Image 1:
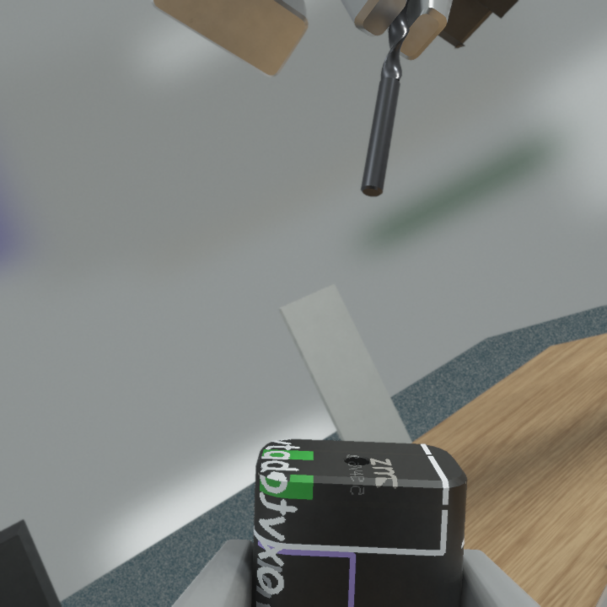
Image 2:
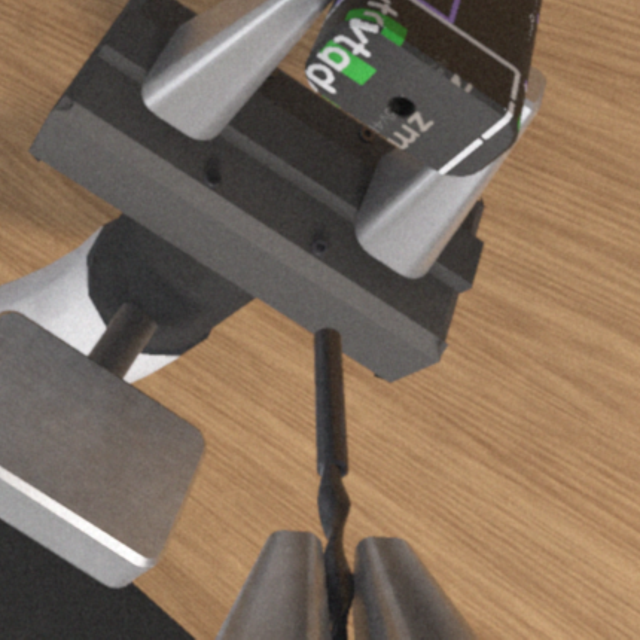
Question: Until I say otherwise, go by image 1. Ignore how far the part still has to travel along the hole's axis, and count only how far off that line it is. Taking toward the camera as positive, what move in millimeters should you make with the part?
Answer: -1.9 mm
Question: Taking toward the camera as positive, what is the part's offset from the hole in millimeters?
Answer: 1.9 mm
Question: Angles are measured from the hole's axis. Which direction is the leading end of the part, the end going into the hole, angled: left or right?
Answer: left
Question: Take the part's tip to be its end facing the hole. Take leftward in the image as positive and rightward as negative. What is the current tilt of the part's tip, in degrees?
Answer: 7°
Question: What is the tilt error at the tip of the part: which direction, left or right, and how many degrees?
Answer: Left, 7°
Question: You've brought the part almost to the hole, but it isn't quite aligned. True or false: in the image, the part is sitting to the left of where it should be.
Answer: False
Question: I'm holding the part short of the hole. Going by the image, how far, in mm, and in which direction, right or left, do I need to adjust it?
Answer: 0.7 mm, left
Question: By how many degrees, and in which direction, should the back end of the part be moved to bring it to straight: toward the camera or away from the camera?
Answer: 18°, toward the camera
